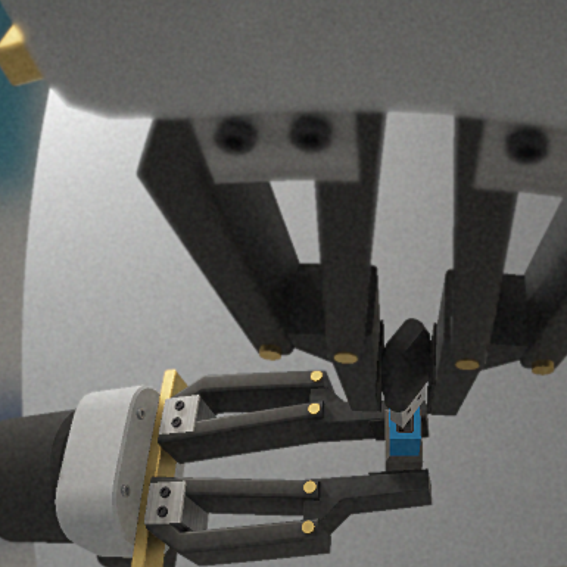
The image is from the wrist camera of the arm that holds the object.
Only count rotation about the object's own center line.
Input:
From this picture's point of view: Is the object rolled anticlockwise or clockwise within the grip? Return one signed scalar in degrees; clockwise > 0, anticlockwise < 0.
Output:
32
